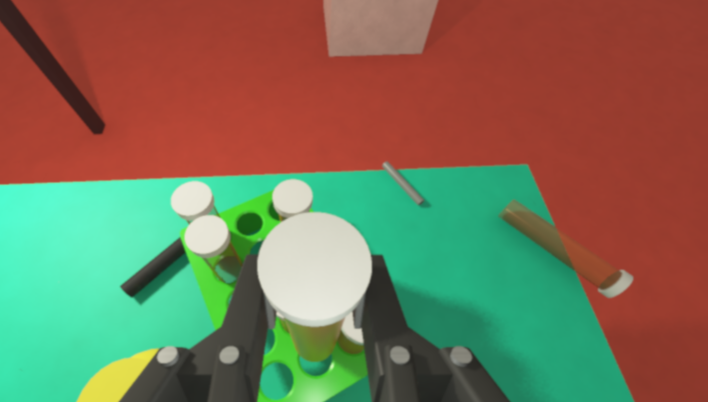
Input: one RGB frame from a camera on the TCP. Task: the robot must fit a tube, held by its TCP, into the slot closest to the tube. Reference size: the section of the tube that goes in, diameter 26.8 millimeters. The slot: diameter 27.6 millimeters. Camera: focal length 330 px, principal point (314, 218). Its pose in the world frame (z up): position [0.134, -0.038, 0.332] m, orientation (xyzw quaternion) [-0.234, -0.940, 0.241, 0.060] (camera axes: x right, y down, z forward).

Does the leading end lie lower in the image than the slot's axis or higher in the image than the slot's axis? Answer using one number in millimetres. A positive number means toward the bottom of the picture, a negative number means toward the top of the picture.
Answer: -3
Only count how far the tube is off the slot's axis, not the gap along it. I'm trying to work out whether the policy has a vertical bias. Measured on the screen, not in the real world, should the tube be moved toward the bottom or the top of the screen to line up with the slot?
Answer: Bottom
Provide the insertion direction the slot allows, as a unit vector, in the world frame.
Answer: [0.00, 0.00, -1.00]
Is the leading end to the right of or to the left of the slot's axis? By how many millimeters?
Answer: left, 1 mm
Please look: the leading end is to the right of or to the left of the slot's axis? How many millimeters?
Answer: left, 1 mm
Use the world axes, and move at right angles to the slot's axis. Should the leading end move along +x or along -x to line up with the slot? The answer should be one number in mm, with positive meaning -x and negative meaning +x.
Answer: 0
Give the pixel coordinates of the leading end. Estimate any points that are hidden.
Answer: (314, 339)
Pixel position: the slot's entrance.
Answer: (315, 358)
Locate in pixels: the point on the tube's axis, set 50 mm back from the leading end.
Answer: (314, 323)
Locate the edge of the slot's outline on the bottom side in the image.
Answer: (316, 376)
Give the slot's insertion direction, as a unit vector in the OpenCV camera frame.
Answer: [0.00, 0.48, 0.88]
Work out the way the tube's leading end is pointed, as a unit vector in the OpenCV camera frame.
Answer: [0.00, 0.48, 0.88]
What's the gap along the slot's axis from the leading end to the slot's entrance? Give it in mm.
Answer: Can't tell exactly from nearly end-on: about 67 to 98 mm. A side view would settle it.
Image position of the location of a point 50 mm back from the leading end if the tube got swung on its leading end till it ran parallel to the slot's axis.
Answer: (314, 323)
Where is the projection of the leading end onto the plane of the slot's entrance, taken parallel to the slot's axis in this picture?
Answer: (314, 354)
